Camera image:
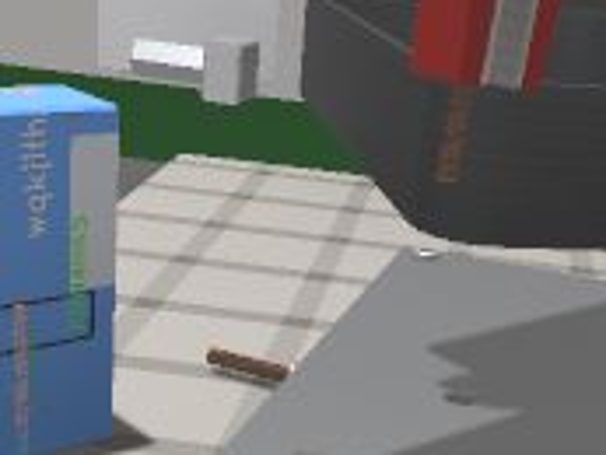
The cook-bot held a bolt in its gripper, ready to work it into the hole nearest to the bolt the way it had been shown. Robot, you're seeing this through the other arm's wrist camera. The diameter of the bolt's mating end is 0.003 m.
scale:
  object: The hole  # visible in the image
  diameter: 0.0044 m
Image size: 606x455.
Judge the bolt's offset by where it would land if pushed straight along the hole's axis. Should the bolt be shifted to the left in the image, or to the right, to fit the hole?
It should be shifted to the right.

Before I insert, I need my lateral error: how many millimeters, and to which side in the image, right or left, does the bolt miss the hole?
6 mm, left

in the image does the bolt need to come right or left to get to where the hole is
right

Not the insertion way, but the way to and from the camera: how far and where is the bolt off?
6 mm too far from the camera

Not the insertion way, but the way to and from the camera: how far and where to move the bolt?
6 mm closer to the camera

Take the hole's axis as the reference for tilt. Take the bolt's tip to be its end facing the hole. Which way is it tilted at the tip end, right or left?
left

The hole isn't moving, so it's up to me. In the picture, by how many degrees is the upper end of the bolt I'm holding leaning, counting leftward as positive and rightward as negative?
-4°

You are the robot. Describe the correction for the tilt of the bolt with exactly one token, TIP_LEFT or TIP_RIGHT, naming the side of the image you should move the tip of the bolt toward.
TIP_RIGHT
